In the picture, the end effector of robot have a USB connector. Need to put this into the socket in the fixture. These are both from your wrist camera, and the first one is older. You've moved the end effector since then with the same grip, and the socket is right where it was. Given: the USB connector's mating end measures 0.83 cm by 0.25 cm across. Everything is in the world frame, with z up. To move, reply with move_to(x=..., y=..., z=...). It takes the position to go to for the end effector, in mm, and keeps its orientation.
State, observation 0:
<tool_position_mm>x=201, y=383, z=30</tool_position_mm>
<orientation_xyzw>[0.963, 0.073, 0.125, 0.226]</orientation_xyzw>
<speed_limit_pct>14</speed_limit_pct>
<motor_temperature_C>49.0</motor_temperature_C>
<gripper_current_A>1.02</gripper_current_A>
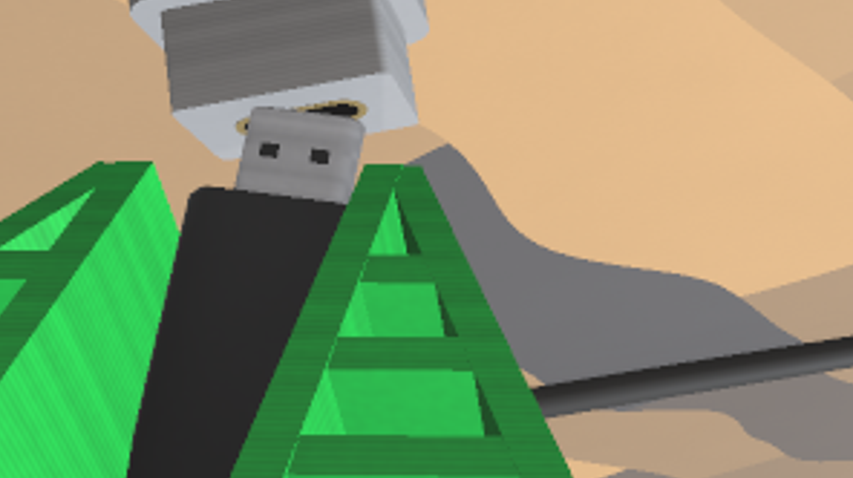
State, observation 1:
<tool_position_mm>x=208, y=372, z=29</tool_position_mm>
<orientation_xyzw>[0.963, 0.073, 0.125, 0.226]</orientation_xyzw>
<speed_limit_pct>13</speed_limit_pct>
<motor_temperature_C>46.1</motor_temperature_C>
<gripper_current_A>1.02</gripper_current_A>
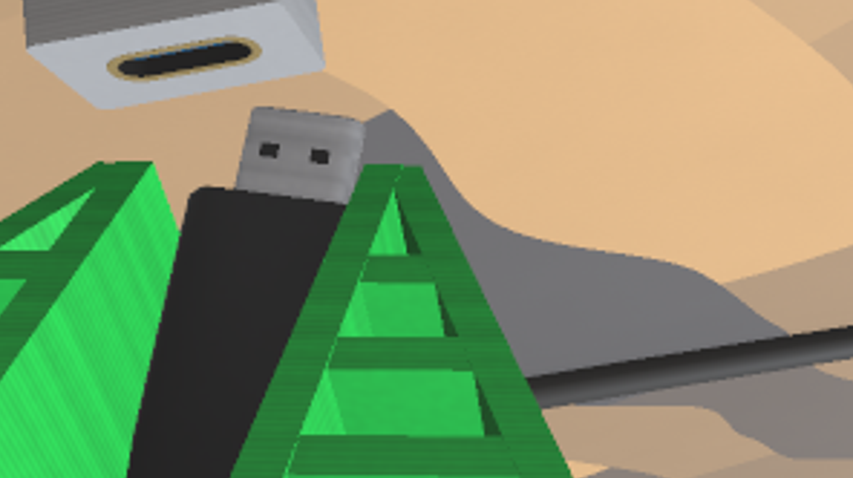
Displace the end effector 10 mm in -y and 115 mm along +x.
move_to(x=323, y=362, z=29)
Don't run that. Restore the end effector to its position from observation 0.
move_to(x=201, y=383, z=30)
